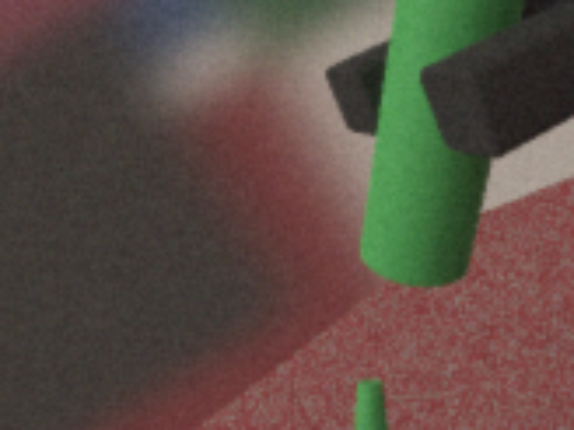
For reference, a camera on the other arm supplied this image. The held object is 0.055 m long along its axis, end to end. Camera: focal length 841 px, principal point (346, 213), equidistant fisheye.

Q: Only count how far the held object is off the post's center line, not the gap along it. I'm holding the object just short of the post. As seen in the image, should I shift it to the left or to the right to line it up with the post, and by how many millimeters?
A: To the left, 6 mm
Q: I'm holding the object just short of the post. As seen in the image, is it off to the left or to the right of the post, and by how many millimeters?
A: To the right, 6 mm
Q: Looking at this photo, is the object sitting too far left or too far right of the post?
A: It's sitting too far right.
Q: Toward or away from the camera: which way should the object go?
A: Toward the camera
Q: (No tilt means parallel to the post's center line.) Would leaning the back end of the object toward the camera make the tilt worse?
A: Yes
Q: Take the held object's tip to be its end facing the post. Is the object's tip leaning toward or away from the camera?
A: It's leaning away from the camera.
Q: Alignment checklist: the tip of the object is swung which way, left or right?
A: left
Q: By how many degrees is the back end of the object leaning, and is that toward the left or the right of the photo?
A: 9°, toward the right.
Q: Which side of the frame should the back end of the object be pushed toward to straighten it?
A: Left
